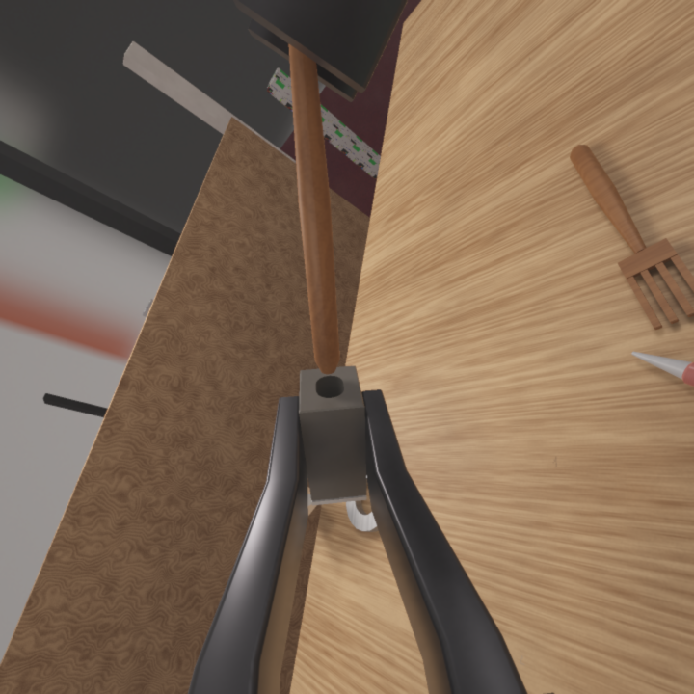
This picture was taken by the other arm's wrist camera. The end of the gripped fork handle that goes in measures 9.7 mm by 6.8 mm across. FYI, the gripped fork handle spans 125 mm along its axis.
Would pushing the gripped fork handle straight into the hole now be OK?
Yes. It's lined up and straight, so guide it straight in.
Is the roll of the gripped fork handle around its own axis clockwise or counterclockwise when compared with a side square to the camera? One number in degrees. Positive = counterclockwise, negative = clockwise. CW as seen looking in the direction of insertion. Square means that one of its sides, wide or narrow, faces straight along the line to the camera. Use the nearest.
0
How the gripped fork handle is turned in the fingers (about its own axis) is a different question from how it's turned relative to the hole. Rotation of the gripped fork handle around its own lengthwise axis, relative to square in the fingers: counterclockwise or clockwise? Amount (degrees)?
0 degrees
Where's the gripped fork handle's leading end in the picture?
(328, 368)
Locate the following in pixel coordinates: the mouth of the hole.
(329, 386)
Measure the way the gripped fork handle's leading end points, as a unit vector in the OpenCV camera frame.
[0.05, 0.86, 0.51]
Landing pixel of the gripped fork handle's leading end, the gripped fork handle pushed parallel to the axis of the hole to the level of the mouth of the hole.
(329, 386)
